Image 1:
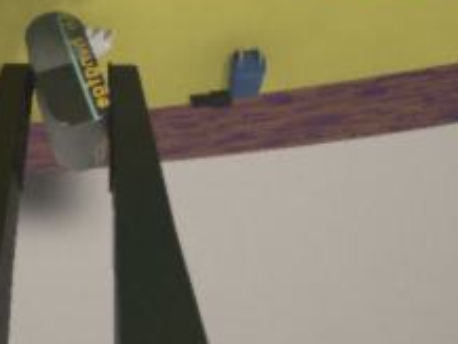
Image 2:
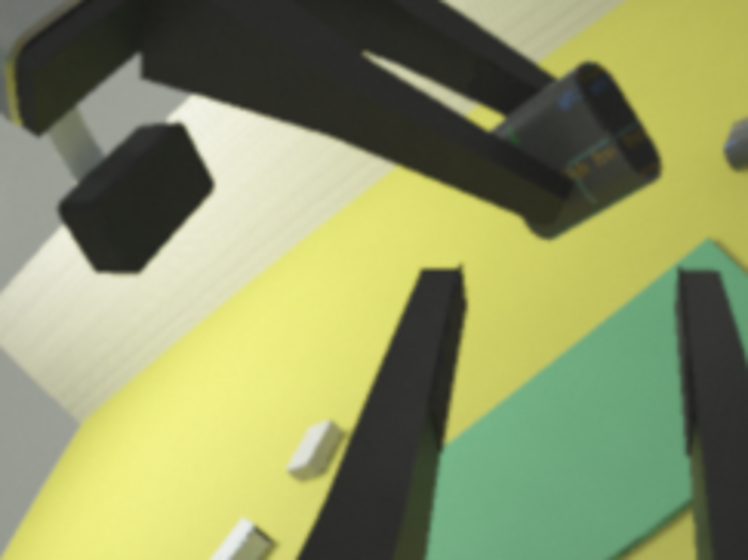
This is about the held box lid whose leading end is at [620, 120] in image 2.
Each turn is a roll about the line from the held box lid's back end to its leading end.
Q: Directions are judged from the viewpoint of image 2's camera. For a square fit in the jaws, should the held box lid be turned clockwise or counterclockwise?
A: counterclockwise
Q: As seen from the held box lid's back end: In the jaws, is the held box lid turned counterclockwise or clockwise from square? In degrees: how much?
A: counterclockwise, 20°
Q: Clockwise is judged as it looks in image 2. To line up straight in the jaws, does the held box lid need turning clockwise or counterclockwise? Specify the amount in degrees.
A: counterclockwise, 20°
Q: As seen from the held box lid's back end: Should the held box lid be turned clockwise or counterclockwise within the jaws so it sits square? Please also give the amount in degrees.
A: clockwise, 20°
